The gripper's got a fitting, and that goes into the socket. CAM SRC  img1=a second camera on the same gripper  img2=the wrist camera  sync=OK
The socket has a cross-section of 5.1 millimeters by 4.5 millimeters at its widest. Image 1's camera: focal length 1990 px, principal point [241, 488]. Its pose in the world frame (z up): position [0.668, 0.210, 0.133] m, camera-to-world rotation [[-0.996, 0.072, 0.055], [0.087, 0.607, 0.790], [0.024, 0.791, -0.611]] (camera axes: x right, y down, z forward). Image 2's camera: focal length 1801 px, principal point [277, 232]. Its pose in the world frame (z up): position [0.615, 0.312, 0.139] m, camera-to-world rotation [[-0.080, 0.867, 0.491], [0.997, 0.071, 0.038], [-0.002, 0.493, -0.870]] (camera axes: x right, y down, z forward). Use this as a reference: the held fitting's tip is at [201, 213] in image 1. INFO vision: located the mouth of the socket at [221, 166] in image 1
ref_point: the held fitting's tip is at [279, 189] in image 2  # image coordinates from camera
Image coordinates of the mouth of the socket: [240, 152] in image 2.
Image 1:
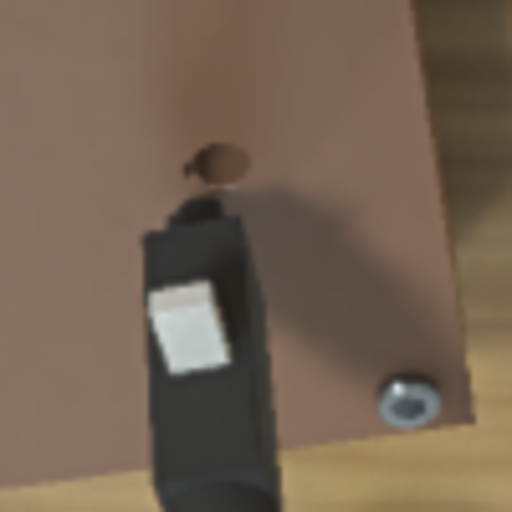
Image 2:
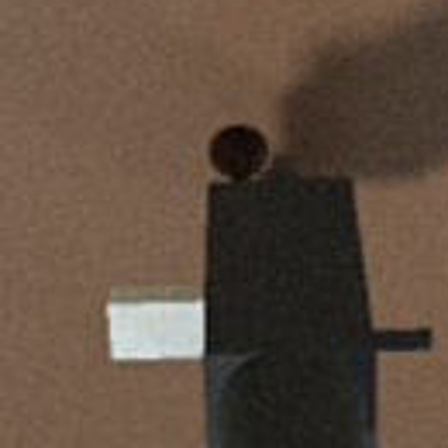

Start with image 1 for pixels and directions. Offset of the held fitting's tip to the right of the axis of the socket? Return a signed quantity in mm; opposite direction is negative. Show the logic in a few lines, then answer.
Tip at [201, 213], socket at [221, 166]
Gap along the axis ≈ 1.7 mm
Pushed straight in, it lands at [200, 197]
Its miss has a component of 21.4 px left
Scale that way ≈ 13.01 px/mm
Offset = 21.4 / 13.01 = 1.6 mm
Answer: -1.6
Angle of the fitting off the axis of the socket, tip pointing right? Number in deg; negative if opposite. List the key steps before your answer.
Tip at [201, 213]
20 mm back along its center line: [214, 415]
If it were straight, that would be at [204, 412]
The difference has a component of 10.5 px right
At about 14.11 px/mm, that's 10.5 / 14.11 = 0.7 mm
Its tail end leans asin(0.7 / 20) = 2° that way, so its tip points left
Answer: -2
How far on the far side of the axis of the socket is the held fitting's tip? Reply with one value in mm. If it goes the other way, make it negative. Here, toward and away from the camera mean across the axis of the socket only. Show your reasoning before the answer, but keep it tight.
Image 1: tip at [201, 213], socket at [221, 166]
Image 2: tip at [279, 189], socket at [240, 152]
Let g be the gap along the axis, d the offset away from image 1's camera, and s the offset to the right in image 1
s ≈ -1.6 mm
In image 1 it looks 3.5 mm out along the axis: 0.68 g + 0.73 d + 0.01 s = 3.5
In image 2 it looks 3.0 mm across the axis (right is positive): 0.99 d + 0.12 s = 3.0
Solving: g = 1.7 mm, d = 3.2 mm
Answer: +3.2
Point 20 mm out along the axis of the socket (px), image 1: [226, 364]
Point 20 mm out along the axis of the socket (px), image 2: [233, 294]
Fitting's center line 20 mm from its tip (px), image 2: [286, 328]
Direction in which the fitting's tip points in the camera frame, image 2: [-0.02, -0.46, 0.89]
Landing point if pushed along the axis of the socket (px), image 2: [279, 178]
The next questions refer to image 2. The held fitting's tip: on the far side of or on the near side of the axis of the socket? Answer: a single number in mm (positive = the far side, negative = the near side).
+2.1
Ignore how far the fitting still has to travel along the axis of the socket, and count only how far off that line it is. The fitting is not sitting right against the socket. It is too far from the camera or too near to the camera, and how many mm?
Too far from the camera, by 2.1 mm.
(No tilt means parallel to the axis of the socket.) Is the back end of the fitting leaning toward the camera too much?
Yes
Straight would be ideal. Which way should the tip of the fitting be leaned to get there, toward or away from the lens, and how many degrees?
Toward the lens, 2°
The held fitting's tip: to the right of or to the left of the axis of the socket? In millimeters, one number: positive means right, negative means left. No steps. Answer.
+2.9
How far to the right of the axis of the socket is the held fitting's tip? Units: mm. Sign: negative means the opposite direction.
+2.9
